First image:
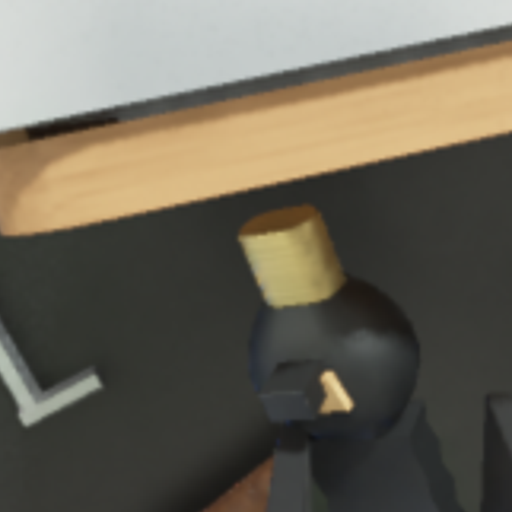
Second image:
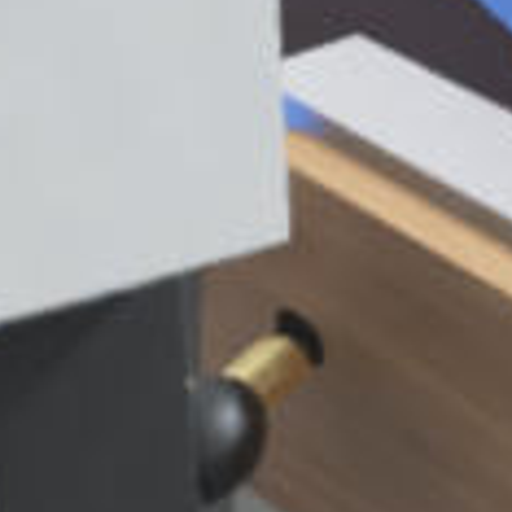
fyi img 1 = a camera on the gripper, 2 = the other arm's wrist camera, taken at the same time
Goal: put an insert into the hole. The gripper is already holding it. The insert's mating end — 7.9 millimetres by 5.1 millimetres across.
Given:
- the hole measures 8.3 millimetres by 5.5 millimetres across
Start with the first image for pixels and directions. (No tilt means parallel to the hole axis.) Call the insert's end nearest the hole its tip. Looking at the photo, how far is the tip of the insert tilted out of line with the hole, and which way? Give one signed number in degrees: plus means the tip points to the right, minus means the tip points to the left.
-10°
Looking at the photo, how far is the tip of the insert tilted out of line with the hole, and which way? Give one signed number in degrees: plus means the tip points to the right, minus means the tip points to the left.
-10°
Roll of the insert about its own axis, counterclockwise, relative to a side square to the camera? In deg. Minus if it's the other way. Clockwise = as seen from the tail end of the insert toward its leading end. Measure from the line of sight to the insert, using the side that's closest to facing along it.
33
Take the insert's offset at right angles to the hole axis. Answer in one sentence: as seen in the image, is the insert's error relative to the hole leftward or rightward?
Its error is rightward.
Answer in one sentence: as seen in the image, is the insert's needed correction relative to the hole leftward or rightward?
Its needed correction is leftward.
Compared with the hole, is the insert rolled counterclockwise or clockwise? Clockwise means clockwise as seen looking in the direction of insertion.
Counterclockwise
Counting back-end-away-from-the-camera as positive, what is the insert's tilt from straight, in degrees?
13 degrees
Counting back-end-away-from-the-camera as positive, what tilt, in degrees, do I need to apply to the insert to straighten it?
-13 degrees
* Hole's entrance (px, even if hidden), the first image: [224, 173]
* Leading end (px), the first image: [277, 221]
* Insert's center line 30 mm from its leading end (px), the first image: [383, 478]
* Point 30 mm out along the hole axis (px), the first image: [295, 487]
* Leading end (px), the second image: [284, 358]
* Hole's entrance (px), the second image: [299, 337]
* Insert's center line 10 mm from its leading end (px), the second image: [219, 414]
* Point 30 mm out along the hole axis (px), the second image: [65, 433]
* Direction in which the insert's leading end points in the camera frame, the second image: [0.69, -0.59, 0.42]
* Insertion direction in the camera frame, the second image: [0.81, -0.34, 0.47]
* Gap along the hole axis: 5.1 mm
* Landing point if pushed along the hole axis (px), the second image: [322, 342]
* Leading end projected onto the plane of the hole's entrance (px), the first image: [265, 165]
